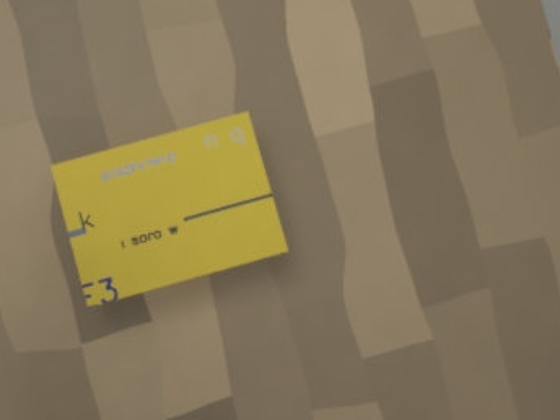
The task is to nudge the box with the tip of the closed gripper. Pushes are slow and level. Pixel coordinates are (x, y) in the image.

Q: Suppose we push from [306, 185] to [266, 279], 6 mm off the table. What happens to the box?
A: It slides, and turns clockwise by about 20° (seen from above).

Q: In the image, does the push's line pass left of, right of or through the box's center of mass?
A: Right of it

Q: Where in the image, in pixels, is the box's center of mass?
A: [171, 211]

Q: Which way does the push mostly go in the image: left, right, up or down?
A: down
